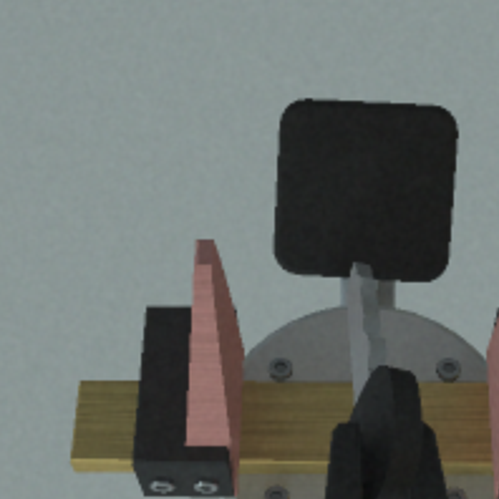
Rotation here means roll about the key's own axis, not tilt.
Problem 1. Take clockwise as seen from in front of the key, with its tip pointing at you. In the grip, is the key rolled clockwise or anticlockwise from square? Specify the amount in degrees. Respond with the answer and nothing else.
Anticlockwise, 18°
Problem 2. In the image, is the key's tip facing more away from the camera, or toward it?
Away
